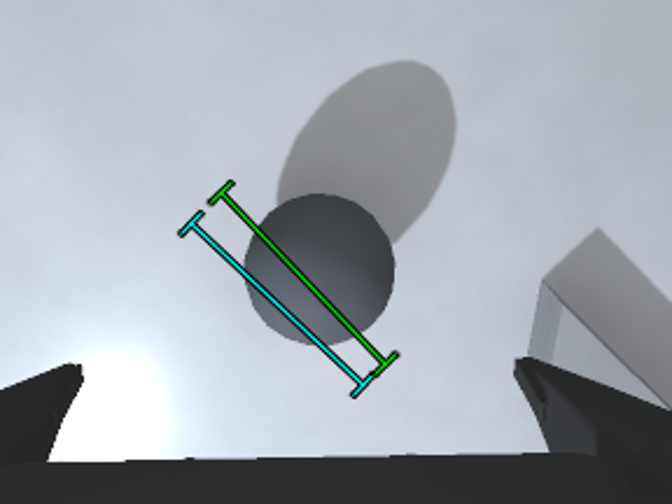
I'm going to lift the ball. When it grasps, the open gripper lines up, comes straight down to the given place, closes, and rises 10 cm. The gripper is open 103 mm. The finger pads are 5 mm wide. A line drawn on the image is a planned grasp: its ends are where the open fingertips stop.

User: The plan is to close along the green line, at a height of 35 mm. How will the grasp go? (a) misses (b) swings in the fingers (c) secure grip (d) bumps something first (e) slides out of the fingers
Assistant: c
